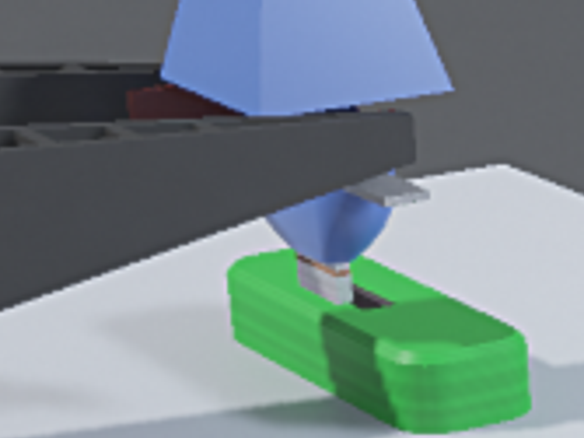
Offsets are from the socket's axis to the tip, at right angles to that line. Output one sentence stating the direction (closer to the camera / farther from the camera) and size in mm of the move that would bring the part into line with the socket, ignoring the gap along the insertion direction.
Move it 17.1 mm farther from the camera.

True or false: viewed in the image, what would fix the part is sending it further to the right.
True

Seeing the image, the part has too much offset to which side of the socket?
The left

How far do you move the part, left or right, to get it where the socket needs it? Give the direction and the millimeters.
3.8 mm right
